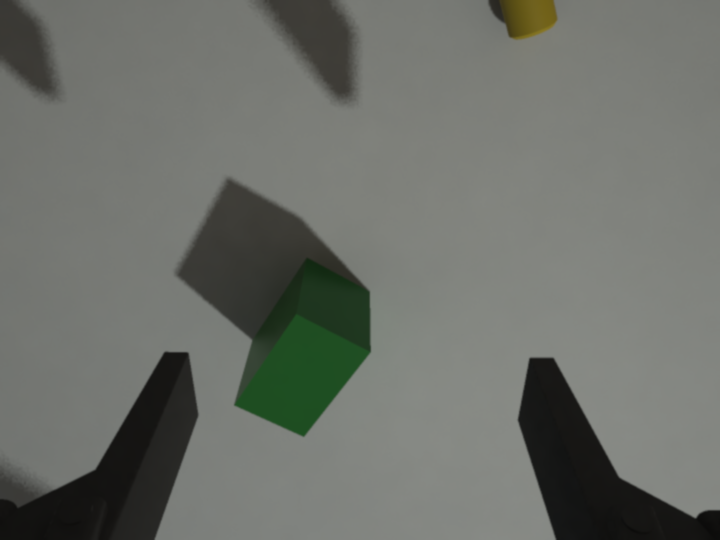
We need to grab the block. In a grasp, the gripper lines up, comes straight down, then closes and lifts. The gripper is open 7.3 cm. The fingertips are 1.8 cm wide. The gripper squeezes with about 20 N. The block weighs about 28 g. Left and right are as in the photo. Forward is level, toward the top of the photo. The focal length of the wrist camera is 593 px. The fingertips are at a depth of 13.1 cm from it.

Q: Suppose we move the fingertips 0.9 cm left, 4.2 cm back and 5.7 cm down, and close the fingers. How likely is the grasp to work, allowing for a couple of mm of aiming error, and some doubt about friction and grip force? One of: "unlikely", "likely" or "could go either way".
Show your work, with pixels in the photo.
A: Open fingertips: (225, 372) and (439, 375)
Their height above the table: 1.1 cm
Way in: clear.
The fingers overlap it by 2.3 cm from their tips.
Width at the pads: 2.7 cm
Once gripped, the pads press on it about 10° from head-on.
Weight: about 28 g
Center of mass: (305, 345), 1.5 cm horizontally from the middle of where it's gripped
The pads can hold that.
Answer: likely

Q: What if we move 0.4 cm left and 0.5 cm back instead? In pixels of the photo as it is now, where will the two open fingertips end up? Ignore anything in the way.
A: (178, 404) and (501, 408)

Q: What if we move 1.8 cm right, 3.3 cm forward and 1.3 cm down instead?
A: (271, 226) and (613, 231)

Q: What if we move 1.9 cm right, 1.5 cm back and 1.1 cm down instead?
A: (287, 402) and (579, 407)

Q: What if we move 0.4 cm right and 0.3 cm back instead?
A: (215, 395) and (541, 400)

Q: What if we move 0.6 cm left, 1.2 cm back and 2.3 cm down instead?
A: (199, 364) and (473, 368)

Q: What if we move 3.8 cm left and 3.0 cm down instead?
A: (79, 310) and (353, 314)

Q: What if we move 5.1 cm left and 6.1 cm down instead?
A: (81, 255) and (315, 259)
